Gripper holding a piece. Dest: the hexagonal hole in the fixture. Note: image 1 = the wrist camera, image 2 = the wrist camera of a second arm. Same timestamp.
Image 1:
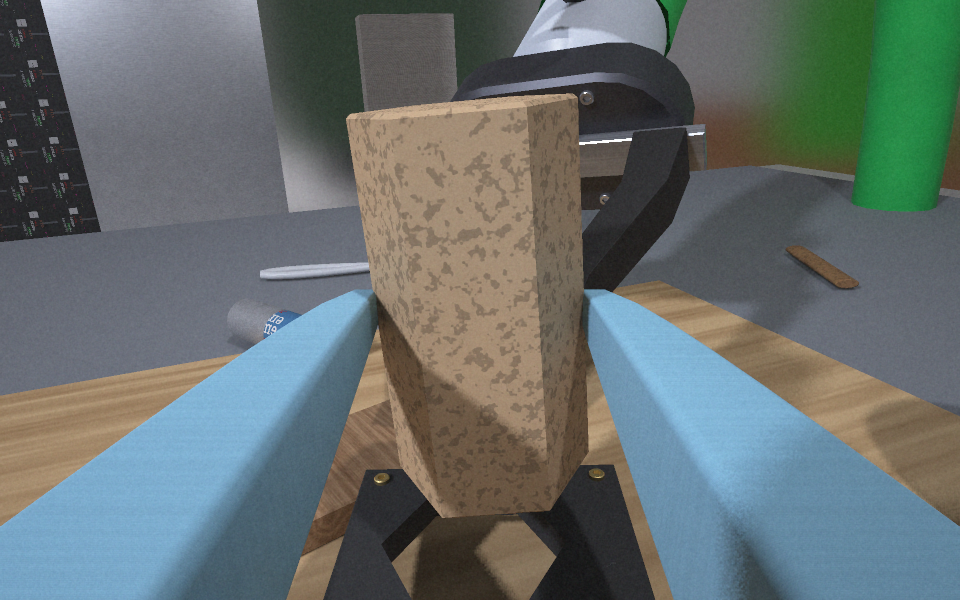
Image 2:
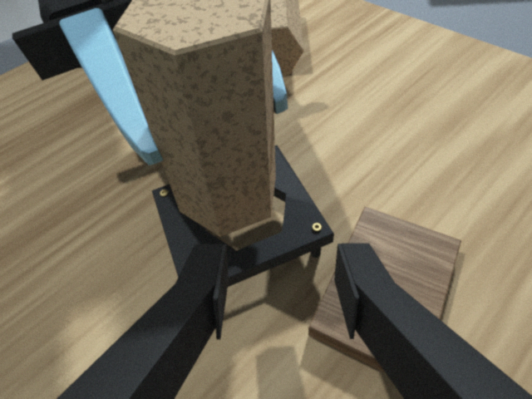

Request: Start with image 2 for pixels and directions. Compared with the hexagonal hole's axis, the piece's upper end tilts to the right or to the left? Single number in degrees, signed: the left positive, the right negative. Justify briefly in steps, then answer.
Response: Bottom at [229, 194]
50 mm back along its center line: [210, 92]
If it were straight, that would be at [203, 94]
The difference has a component of 7.4 px to the right
At about 3.29 px/mm, that's 7.4 / 3.29 = 2.2 mm
Its upper end leans asin(2.2 / 50) = 3° that way, so its bottom points to the left
Answer: -3
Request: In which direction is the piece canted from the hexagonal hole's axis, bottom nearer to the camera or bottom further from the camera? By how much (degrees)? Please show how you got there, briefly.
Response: Bottom at [229, 194]
50 mm back along its center line: [210, 92]
If it were straight, that would be at [203, 94]
The difference has a component of 0.7 px further from the camera
At about 2.01 px/mm, that's 0.7 / 2.01 = 0.3 mm
Its upper end leans asin(0.3 / 50) = 0° that way
Answer: 0°
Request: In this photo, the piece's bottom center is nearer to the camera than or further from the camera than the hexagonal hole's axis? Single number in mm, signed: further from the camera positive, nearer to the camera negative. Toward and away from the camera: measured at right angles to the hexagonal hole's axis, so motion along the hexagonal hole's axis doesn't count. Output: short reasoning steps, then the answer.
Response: Image 2: bottom at [229, 194], hexagonal hole at [244, 209]
Image 1: bottom at [494, 461], hexagonal hole at [473, 542]
Let g be the gap along the axis, d the offset away from image 2's camera, and s the offset to the right in image 2
s ≈ -4.7 mm
In image 2 it looks 7.4 mm out along the axis: 0.59 g + 0.81 d + 0.02 s = 7.4
In image 1 it looks 16.3 mm out along the axis: 0.74 g - 0.65 d + 0.16 s = 16.3
Solving: g = 19.0 mm, d = -4.6 mm
Answer: -4.6
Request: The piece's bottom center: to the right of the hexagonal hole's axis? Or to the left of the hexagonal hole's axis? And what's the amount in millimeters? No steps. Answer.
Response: left, 4.7 mm
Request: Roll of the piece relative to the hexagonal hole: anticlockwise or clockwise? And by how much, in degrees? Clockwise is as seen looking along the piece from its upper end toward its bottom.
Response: anticlockwise, 1°
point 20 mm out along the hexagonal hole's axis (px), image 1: [469, 468]
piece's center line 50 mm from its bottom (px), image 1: [473, 243]
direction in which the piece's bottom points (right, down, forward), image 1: [0.09, 0.94, 0.34]
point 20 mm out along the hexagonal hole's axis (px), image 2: [238, 182]
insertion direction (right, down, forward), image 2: [0.08, 0.60, 0.80]
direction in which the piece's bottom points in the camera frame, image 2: [0.04, 0.61, 0.79]
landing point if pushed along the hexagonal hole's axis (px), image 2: [236, 220]
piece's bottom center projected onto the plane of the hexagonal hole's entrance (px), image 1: [497, 530]
